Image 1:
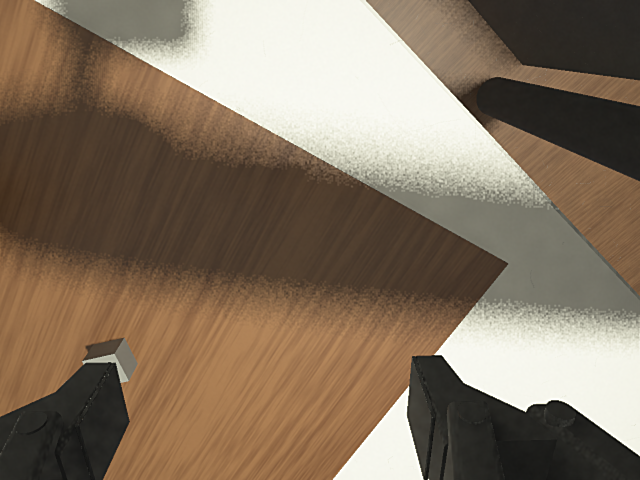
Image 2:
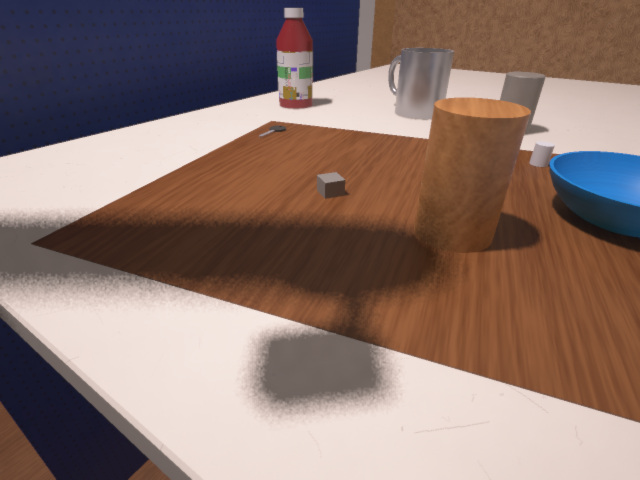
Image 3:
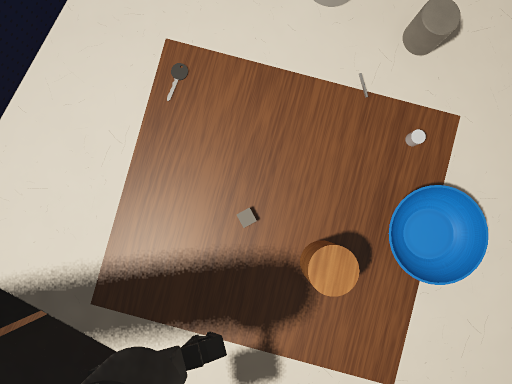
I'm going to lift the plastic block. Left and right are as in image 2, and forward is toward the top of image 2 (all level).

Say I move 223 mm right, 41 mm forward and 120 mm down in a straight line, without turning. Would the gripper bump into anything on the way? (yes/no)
yes
